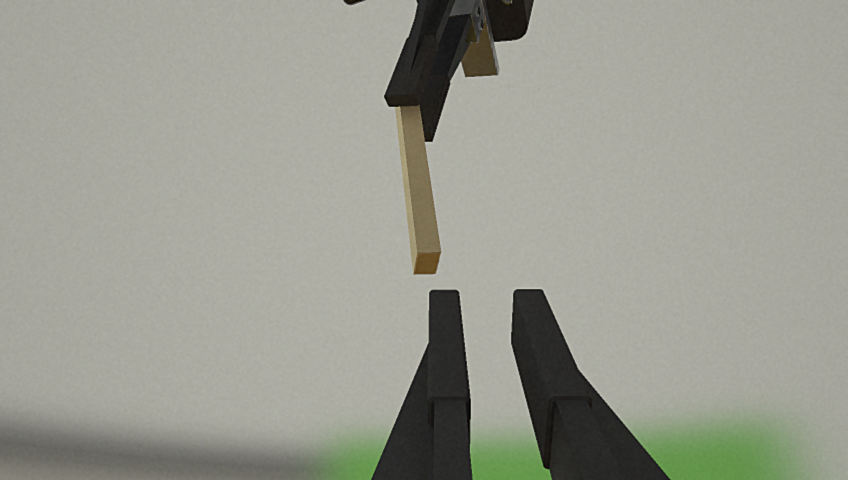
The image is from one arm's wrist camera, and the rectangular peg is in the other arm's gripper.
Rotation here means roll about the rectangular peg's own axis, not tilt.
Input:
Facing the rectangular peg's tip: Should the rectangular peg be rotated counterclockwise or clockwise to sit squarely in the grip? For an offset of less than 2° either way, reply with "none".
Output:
counterclockwise
